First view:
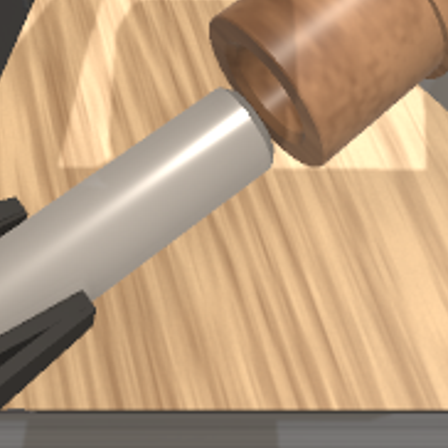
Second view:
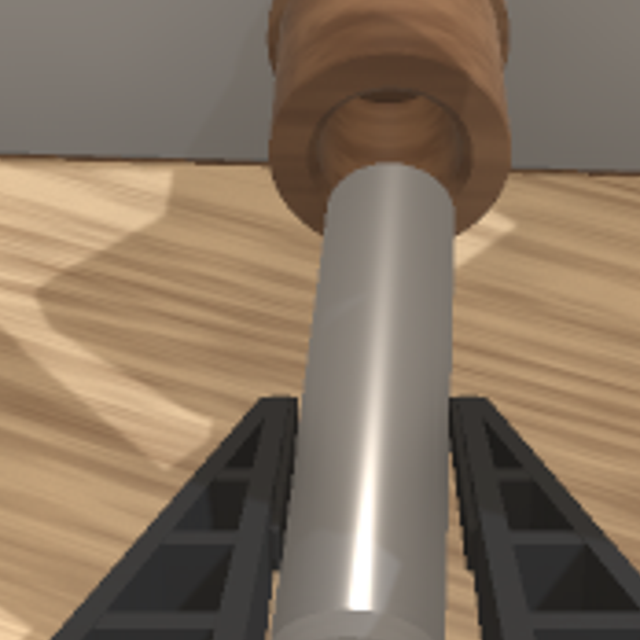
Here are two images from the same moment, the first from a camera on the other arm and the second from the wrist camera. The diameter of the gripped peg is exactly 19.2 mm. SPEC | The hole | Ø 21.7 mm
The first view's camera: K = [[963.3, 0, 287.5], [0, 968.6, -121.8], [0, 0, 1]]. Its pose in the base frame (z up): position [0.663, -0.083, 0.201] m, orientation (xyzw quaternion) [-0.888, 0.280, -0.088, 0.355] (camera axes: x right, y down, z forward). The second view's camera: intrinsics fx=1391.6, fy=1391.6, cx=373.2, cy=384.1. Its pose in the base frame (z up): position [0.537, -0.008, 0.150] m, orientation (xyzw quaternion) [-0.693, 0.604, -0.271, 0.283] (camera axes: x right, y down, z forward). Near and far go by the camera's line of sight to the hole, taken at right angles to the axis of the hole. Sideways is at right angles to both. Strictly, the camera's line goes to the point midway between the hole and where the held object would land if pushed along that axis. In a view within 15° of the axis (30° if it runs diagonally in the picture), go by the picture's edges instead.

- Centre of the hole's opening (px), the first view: (263, 93)
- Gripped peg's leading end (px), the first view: (251, 122)
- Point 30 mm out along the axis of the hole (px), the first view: (141, 189)
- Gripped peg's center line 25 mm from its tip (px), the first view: (147, 196)
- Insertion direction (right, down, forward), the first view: [0.75, -0.50, 0.42]
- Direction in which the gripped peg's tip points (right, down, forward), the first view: [0.79, -0.48, 0.39]
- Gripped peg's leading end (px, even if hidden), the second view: (391, 208)
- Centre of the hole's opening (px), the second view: (390, 159)
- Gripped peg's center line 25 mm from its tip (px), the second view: (382, 318)
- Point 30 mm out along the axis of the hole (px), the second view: (392, 288)
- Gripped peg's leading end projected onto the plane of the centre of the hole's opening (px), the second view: (391, 192)
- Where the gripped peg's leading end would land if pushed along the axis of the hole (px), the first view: (266, 109)
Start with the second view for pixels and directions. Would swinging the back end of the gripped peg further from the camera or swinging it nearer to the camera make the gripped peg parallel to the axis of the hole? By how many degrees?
0°
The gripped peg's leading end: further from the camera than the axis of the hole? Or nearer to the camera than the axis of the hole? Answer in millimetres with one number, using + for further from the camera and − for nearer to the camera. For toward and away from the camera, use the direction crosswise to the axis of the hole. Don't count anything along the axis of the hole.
6.1
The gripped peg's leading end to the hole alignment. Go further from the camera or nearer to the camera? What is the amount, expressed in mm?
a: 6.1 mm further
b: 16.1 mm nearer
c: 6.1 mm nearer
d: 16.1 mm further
c
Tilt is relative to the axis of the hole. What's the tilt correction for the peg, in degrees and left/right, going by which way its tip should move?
3° left
